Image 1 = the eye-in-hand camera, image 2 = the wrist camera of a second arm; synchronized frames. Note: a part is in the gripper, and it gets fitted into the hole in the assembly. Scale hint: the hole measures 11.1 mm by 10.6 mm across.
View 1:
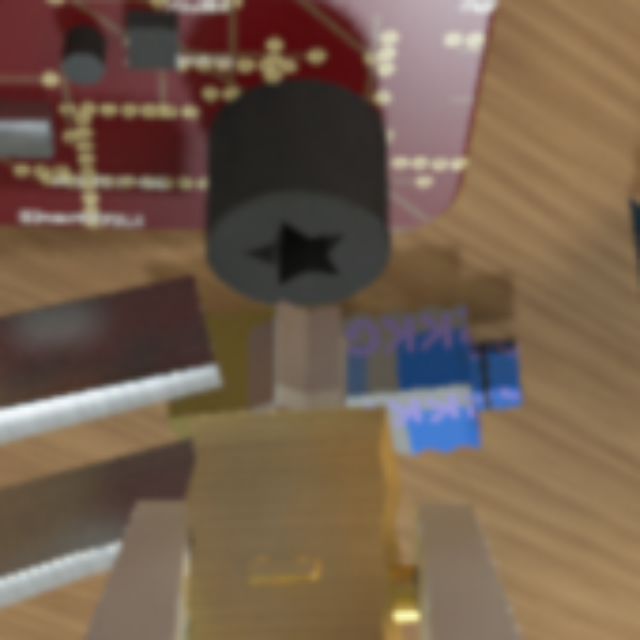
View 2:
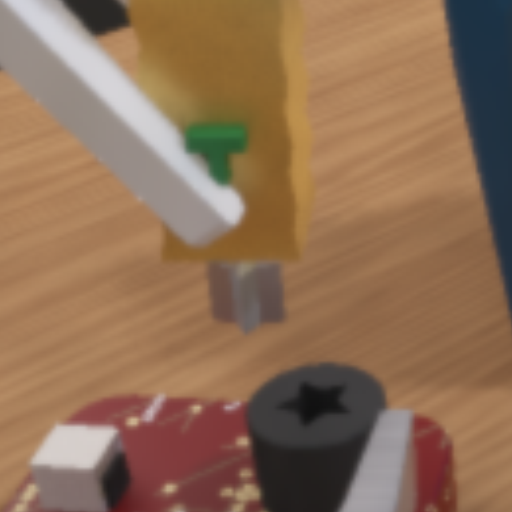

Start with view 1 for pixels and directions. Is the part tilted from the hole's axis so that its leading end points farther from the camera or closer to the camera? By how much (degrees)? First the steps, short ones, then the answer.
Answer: If it were straight, the part would be seen about 54° from end-on
It's seen about 58° from end-on
Its rear end leans 58 - 54 = 4° farther from the camera, so its leading end points closer to the camera
Final answer: 4 deg closer
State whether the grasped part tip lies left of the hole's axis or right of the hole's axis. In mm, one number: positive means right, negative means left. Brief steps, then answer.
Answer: Leading end at x=301, y=324, hole at x=298, y=254
Gap along the axis ≈ 14.4 mm
Pushed straight in, it lands at x=300, y=209
Its miss has a component of 2.9 px right
Scale that way ≈ 9.57 px/mm
Offset = 2.9 / 9.57 = 0.3 mm
Final answer: 0.3
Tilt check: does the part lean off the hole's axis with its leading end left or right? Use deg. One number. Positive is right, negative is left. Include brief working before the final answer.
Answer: Leading end at x=301, y=324
20 mm back along its center line: x=299, y=507
If it were straight, that would be at x=302, y=500
The difference has a component of 2.9 px left
At about 10.64 px/mm, that's 2.9 / 10.64 = 0.3 mm
Its rear end leans asin(0.3 / 20) = 1° that way, so its leading end points right
Final answer: 1
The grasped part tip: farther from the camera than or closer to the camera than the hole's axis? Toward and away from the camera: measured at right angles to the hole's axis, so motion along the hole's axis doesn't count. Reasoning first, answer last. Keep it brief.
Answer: View 1: leading end at x=301, y=324, hole at x=298, y=254
View 2: leading end at x=250, y=314, hole at x=315, y=402
Let g be the gap along the axis, d the offset away from view 1's camera, and s the offset to the right in view 1
s ≈ 0.3 mm
In view 1 it looks 6.8 mm out along the axis: 0.79 g + 0.61 d = 6.8
In view 2 it looks -6.9 mm across the axis (right is positive): 0.95 d + 0.32 s = -6.9
Solving: g = 14.3 mm, d = -7.4 mm
Final answer: closer
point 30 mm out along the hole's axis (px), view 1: x=298, y=498
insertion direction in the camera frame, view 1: [0.00, -0.89, 0.46]
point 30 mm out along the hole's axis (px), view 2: x=287, y=217
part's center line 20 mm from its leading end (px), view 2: x=238, y=187
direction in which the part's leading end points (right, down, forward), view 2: [-0.02, 0.84, 0.55]
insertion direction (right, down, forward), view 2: [0.05, 0.85, 0.53]
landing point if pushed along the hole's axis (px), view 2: x=265, y=399
